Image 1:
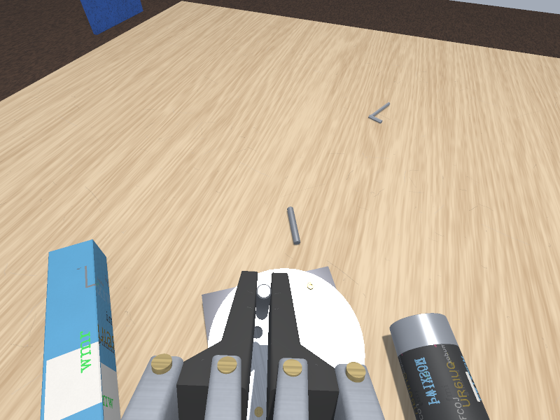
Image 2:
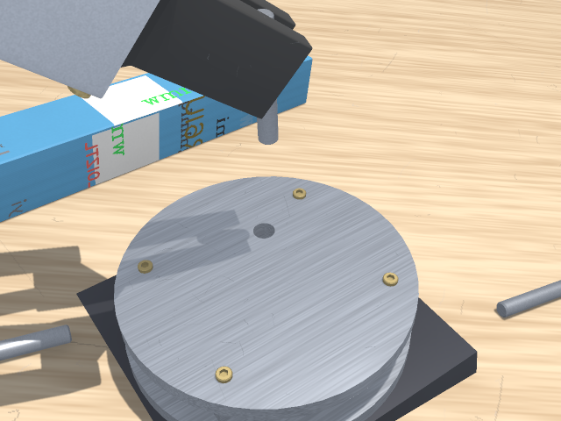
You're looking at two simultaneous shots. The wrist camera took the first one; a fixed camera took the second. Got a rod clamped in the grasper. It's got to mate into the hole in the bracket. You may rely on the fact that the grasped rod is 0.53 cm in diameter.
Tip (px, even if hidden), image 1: x=261, y=313
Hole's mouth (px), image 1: x=256, y=332
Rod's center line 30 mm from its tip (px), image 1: x=263, y=295
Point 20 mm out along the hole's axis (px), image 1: x=257, y=324
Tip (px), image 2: x=268, y=139
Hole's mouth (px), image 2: x=264, y=230
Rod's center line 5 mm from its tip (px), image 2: x=267, y=124
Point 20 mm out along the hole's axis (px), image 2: x=262, y=179
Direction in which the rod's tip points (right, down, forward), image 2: [0.03, 0.72, 0.69]
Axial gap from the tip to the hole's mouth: 34.9 mm
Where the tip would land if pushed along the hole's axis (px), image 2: x=271, y=234
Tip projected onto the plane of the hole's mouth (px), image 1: x=260, y=329
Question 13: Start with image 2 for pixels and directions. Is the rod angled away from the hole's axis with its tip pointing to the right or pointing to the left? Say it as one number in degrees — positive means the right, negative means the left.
1
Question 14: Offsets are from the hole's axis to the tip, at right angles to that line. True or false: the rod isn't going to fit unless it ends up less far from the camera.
False
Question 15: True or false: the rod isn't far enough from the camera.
True
